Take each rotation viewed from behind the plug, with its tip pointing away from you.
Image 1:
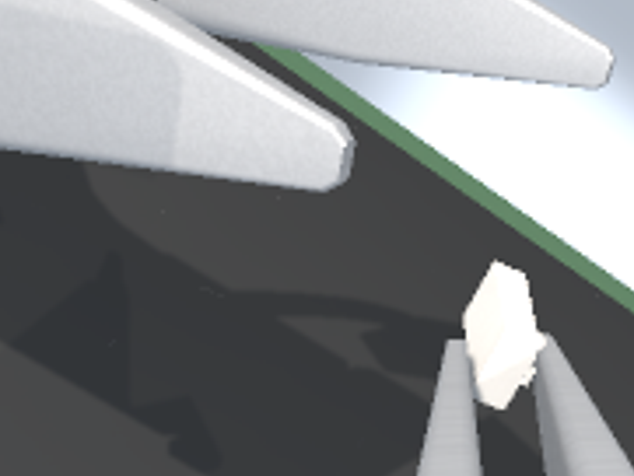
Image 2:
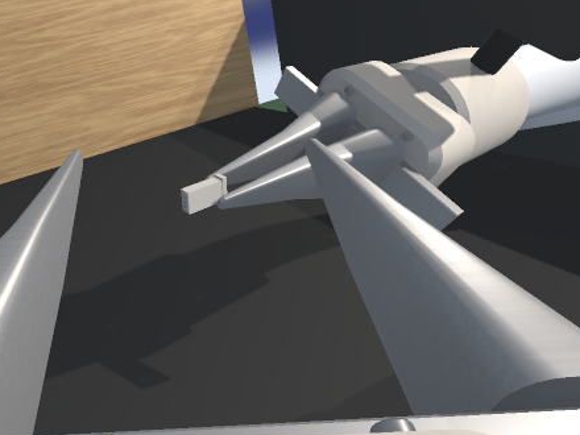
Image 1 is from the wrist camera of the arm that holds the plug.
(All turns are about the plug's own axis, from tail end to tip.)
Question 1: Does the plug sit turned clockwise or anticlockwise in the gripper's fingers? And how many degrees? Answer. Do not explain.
clockwise, 28°
